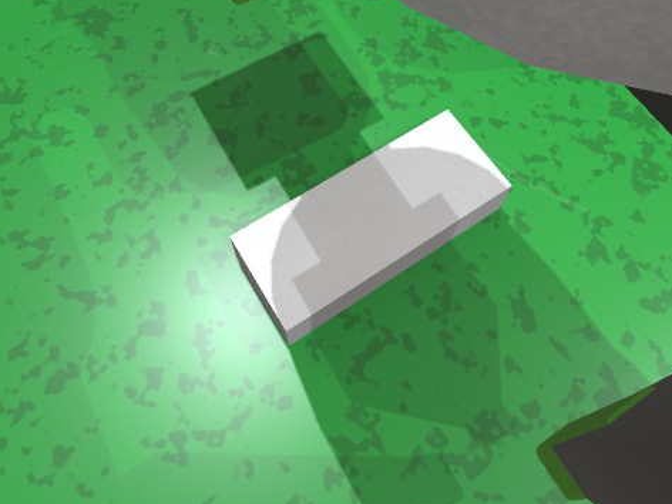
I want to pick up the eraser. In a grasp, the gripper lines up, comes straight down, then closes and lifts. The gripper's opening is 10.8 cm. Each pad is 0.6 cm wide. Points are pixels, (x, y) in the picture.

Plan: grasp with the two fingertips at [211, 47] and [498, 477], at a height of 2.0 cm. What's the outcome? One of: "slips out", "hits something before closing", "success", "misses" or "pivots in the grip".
misses
